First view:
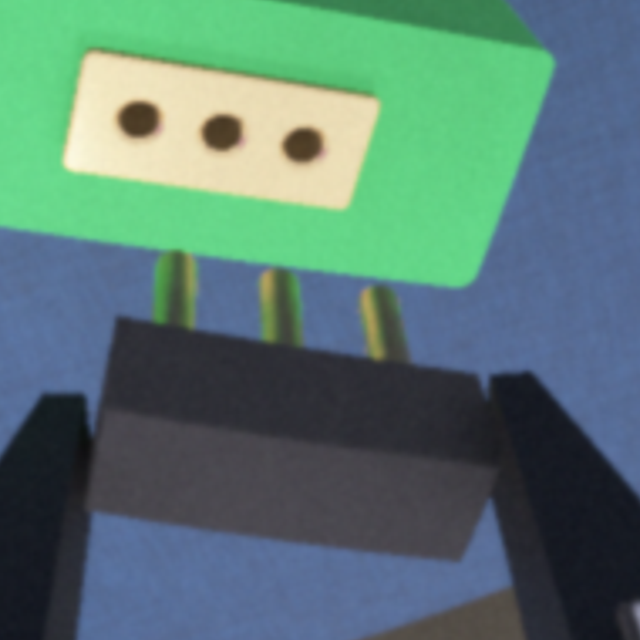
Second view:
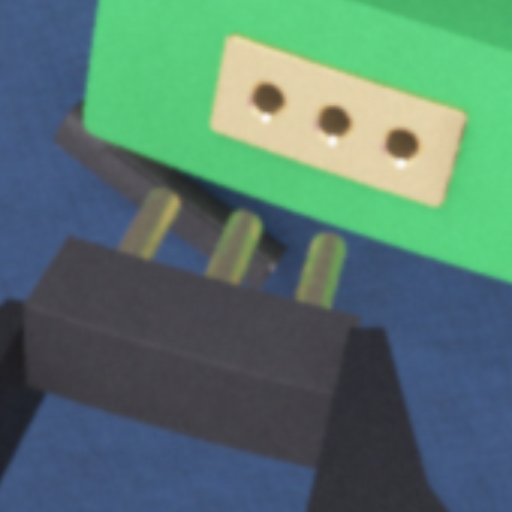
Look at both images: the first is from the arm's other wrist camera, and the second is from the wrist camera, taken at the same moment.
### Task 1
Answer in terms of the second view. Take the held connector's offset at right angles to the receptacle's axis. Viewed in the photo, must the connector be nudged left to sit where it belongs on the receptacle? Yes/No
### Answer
No
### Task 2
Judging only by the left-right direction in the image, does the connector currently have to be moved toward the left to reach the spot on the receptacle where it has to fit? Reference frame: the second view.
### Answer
No
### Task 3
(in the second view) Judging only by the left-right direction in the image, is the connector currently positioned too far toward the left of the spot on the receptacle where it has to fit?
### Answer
Yes
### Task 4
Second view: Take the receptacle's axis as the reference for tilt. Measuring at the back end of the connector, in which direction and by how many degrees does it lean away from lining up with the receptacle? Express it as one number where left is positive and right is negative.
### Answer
-6°
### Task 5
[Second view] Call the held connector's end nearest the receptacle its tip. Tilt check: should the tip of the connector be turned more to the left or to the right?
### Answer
right
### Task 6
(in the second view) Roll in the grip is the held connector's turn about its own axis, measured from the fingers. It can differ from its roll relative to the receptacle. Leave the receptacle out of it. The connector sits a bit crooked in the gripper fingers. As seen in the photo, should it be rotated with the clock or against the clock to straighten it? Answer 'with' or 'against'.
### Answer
against
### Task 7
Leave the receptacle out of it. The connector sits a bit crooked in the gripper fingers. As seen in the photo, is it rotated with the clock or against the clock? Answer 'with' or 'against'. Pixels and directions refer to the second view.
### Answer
with
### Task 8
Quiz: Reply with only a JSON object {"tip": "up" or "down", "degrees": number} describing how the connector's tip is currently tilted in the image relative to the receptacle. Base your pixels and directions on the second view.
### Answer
{"tip": "up", "degrees": 3}
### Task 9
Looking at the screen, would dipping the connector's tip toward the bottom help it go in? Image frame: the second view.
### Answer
Yes
